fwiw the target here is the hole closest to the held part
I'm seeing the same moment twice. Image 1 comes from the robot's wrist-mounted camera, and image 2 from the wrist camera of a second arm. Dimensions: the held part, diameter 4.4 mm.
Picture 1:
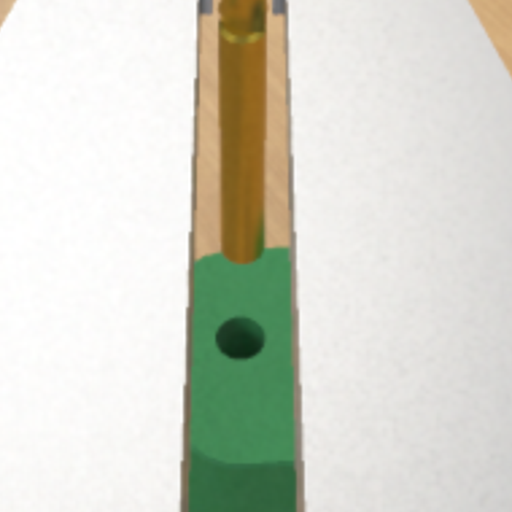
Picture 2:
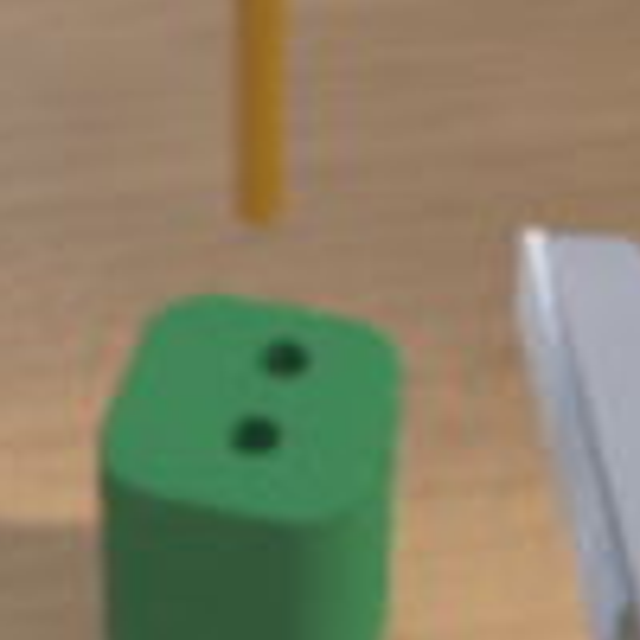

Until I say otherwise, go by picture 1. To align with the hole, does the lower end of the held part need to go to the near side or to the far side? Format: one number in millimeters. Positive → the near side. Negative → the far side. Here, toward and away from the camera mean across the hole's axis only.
-2.8
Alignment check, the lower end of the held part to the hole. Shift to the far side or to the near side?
far side
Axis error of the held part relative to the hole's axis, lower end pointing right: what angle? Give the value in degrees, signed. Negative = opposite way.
0
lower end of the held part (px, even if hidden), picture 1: (242, 248)
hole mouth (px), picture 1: (240, 338)
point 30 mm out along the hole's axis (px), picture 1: (240, 148)
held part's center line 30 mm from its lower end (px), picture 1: (242, 33)
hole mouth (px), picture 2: (283, 359)
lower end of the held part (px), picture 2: (257, 214)
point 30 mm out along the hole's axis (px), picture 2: (287, 127)
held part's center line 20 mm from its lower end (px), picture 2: (258, 49)
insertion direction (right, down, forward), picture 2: [0.04, 0.75, 0.66]
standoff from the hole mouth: 18.5 mm
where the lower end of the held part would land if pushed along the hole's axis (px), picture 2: (256, 353)
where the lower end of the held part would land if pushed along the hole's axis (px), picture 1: (242, 360)
